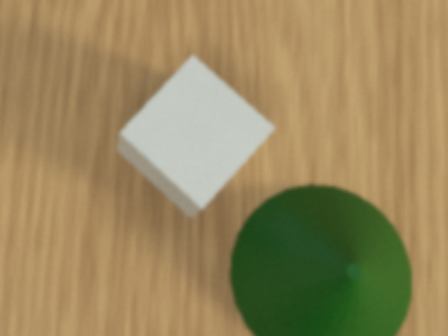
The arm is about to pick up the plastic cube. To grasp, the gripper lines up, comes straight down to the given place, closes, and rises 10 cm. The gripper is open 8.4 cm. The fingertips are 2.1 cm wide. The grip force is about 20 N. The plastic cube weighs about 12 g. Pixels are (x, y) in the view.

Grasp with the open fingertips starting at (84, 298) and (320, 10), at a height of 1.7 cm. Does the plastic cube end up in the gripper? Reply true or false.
true
